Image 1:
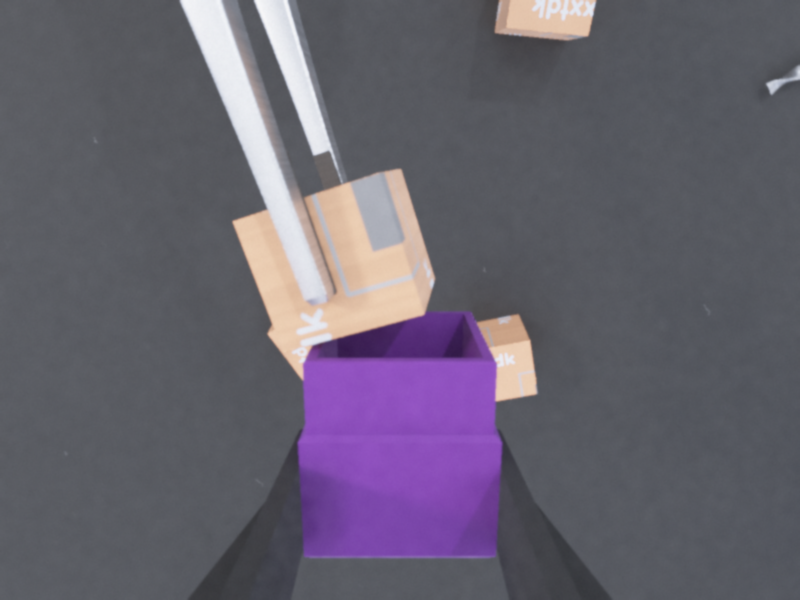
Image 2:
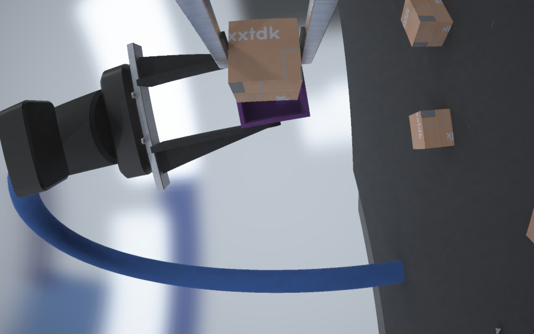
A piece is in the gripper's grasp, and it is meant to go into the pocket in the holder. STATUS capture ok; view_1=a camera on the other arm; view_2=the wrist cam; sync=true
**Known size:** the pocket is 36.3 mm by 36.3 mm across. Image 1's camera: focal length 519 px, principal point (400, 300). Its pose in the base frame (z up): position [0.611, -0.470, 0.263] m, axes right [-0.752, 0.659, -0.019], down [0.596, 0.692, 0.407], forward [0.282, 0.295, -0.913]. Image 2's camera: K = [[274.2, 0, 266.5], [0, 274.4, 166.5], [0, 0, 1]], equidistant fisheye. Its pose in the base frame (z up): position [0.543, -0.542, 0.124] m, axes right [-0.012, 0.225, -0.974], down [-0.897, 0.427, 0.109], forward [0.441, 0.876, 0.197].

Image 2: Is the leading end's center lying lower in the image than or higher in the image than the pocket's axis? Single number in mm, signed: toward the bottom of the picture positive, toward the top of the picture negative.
-8

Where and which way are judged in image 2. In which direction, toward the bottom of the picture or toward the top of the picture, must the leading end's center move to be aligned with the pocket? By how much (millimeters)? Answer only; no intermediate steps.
Down, 8 mm

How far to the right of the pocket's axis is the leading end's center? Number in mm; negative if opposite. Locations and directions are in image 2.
-2

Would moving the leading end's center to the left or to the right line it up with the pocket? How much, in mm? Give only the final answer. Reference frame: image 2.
Right, 2 mm

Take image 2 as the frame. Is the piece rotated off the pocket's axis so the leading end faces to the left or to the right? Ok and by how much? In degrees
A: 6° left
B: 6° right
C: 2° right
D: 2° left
C

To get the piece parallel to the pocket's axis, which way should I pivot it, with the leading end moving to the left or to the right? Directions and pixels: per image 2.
Left

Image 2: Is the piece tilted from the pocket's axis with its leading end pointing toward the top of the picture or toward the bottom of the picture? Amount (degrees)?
Down, 18°

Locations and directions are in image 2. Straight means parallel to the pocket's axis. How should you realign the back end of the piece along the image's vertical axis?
Tilt it down

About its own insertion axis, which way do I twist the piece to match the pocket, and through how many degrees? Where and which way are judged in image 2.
Counterclockwise, through 8 degrees.

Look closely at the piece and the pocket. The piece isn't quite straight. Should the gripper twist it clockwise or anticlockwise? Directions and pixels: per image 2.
anticlockwise

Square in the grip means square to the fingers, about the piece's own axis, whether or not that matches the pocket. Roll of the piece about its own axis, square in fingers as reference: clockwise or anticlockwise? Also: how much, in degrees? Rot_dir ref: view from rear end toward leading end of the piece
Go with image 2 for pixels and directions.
0°
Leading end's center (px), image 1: (366, 312)
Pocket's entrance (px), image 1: (399, 332)
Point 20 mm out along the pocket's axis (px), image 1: (399, 253)
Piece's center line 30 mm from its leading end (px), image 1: (326, 194)
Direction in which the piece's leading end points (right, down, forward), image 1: [0.30, 0.93, 0.22]
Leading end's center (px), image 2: (266, 73)
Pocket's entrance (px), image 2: (269, 87)
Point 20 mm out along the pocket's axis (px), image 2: (270, 86)
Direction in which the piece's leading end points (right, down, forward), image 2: [0.03, 0.06, 1.00]
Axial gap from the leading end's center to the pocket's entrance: 6 mm
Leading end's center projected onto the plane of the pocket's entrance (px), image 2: (266, 74)
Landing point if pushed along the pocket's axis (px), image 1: (367, 333)
